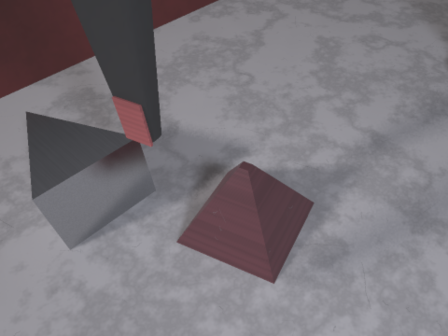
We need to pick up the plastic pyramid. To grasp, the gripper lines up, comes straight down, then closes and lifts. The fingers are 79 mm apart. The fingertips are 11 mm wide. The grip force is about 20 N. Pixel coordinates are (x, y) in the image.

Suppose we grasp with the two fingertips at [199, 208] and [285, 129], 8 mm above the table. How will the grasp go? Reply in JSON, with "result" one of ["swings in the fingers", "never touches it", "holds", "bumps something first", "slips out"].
{"result": "bumps something first"}
